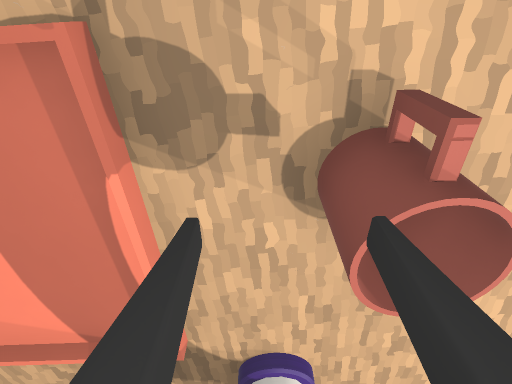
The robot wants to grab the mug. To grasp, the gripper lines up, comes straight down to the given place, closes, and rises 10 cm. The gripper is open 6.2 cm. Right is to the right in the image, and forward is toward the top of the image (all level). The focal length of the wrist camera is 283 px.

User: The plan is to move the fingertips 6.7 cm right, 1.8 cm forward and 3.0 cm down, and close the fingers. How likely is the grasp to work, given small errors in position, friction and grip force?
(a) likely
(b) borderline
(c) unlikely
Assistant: a
